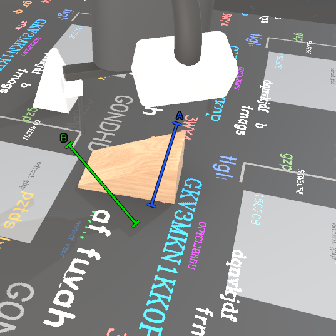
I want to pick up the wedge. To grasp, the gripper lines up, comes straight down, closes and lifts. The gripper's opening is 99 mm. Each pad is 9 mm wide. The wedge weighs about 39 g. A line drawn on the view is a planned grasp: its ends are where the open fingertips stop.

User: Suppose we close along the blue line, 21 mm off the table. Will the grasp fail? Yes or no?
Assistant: No
